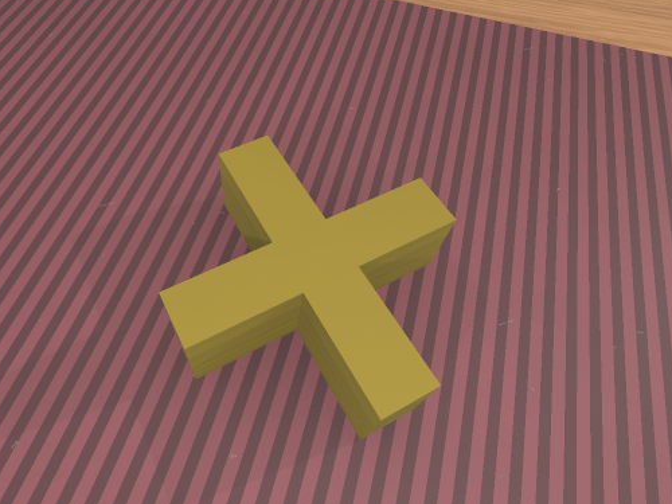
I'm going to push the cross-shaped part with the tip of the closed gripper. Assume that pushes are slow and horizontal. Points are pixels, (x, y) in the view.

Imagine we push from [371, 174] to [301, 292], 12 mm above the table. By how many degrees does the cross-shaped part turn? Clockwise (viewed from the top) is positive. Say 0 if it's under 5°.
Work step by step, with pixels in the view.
In the view, it goes mostly down.
The center of mass is at [310, 276]. Projected to the push's height, it's at [309, 280].
The push's line passes through the center of mass.
Pushing down, through the center of mass, slides it with almost no turn.
Answer: 0
